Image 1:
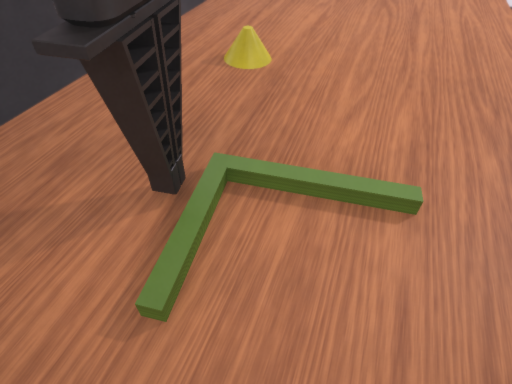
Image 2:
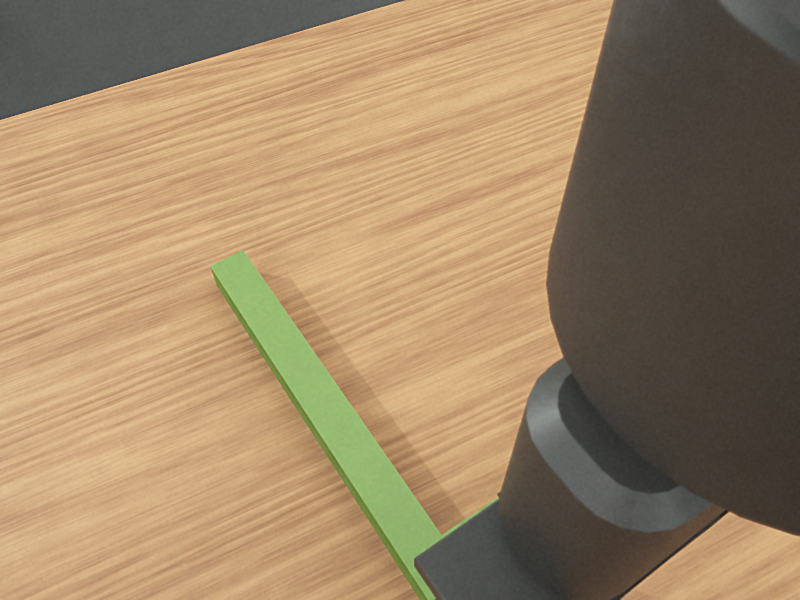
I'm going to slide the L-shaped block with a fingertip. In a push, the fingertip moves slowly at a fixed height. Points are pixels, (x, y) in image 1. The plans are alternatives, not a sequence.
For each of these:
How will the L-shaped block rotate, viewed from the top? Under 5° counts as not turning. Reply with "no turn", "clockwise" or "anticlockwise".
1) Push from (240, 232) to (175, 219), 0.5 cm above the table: clockwise
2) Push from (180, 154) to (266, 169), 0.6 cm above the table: clockwise
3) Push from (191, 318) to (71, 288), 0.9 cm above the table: clockwise
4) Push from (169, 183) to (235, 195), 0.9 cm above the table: no turn
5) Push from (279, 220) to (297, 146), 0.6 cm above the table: anticlockwise
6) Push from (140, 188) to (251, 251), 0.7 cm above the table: anticlockwise
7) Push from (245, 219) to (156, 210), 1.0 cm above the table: clockwise
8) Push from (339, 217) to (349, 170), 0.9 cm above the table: anticlockwise
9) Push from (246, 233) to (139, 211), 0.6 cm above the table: clockwise
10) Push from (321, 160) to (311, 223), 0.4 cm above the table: clockwise
